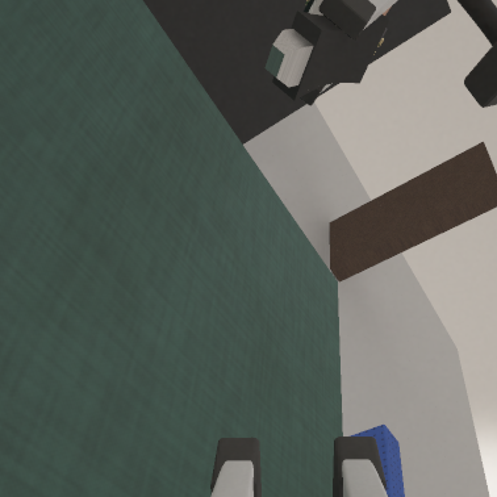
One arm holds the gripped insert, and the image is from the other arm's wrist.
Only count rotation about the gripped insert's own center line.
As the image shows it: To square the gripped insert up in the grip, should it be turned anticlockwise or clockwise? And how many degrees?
12° clockwise
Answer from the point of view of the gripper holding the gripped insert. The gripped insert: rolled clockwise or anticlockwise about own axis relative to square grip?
clockwise
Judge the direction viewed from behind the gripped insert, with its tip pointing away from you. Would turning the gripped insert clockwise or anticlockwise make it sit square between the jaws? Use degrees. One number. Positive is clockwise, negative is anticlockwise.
-12
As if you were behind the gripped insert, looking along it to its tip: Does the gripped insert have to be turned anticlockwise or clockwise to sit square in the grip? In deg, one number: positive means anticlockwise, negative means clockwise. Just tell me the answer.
+12
